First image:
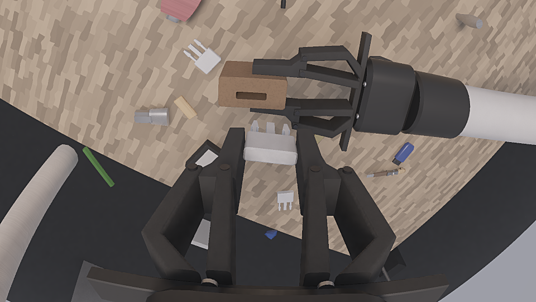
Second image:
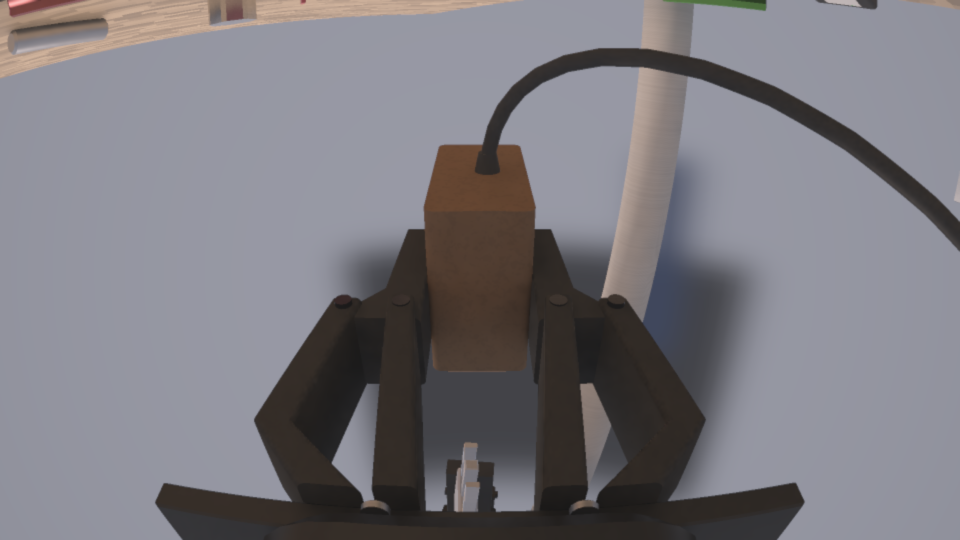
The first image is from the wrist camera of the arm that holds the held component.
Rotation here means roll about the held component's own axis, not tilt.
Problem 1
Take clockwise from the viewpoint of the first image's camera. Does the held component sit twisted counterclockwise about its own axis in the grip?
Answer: No
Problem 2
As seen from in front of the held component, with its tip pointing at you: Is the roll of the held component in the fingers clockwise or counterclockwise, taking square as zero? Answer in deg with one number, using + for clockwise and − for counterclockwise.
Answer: -6
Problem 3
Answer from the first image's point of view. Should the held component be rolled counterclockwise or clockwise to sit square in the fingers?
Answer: Counterclockwise
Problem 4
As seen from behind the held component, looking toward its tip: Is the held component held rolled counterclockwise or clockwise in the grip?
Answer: Clockwise
